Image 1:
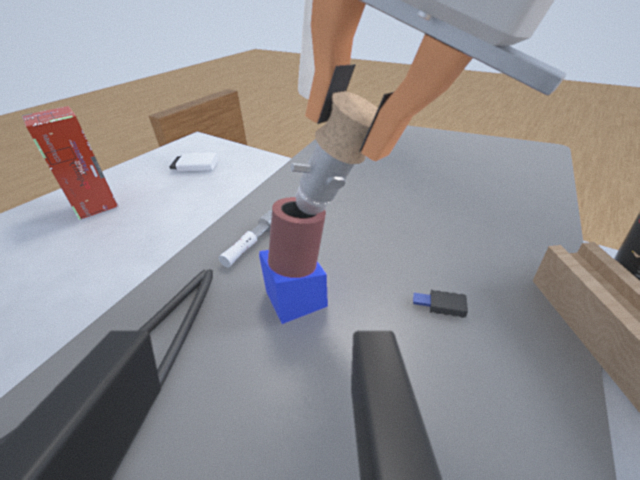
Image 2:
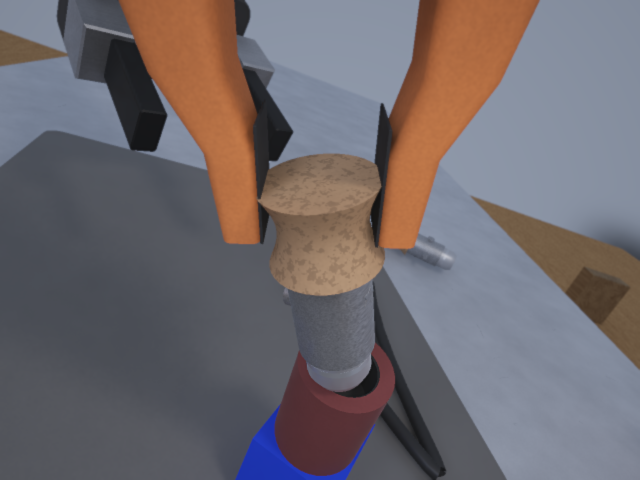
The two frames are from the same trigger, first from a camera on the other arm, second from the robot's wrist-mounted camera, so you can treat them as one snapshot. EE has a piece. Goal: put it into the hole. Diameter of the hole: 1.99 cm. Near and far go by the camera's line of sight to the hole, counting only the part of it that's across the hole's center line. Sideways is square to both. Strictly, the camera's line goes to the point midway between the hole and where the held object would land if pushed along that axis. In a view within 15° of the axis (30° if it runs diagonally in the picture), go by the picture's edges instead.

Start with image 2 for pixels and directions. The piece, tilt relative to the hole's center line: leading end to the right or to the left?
right
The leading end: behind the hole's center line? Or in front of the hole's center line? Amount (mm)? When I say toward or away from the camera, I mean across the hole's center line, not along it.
4.8 mm in front
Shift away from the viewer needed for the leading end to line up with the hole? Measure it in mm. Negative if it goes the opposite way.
4.8
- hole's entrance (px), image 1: (299, 209)
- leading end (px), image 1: (308, 205)
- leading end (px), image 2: (339, 370)
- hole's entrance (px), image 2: (346, 366)
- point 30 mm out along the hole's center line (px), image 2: (378, 297)
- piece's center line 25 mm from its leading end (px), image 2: (332, 308)
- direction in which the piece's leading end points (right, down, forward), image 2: [0.10, 0.82, 0.57]
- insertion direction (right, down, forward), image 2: [-0.24, 0.78, 0.58]
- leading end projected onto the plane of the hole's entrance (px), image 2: (337, 376)
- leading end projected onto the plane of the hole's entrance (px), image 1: (307, 209)
